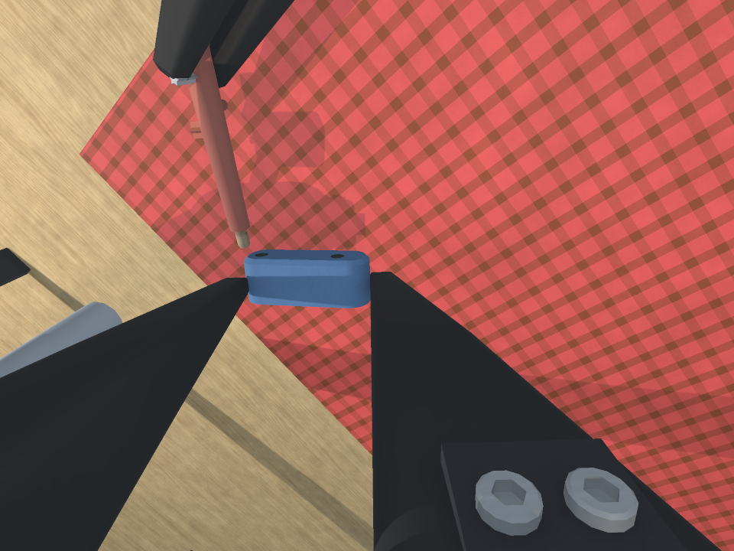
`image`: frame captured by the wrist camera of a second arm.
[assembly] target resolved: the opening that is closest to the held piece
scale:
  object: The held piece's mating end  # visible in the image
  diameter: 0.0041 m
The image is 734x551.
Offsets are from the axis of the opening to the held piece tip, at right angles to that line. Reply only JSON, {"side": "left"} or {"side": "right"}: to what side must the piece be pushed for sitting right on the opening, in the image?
{"side": "right"}
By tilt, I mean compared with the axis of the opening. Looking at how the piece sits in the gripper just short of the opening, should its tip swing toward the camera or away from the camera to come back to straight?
Its tip should swing 9.1° toward the camera.
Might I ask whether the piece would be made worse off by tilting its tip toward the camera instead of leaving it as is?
No
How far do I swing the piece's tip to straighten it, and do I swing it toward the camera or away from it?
9.1°, toward the camera
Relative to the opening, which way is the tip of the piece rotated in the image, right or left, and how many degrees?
Right, 5.7 degrees
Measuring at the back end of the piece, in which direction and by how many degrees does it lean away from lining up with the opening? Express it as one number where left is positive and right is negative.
+5.7°
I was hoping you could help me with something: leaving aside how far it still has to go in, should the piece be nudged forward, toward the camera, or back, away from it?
forward
